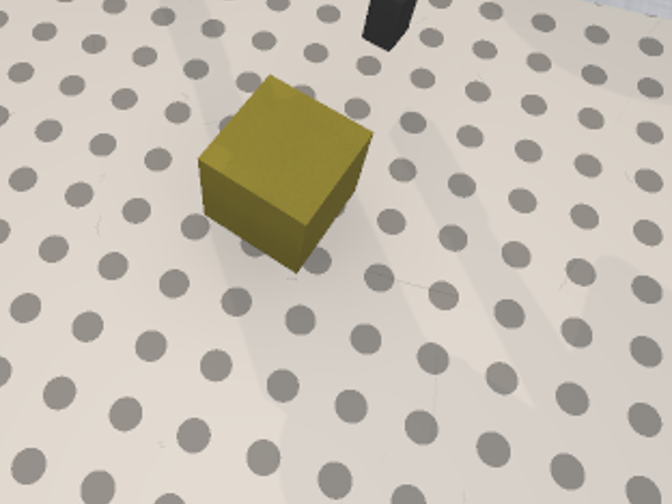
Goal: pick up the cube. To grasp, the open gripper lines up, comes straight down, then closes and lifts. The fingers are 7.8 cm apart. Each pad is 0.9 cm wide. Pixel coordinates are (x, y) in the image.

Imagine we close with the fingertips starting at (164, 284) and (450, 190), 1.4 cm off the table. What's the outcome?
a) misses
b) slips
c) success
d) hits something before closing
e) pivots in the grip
b
